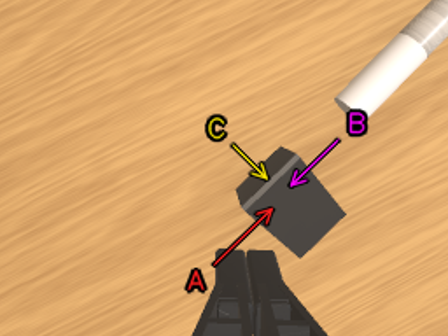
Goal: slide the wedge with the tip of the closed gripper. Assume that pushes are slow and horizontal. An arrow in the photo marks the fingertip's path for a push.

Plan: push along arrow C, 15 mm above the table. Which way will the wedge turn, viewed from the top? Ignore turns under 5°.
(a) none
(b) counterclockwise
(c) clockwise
a
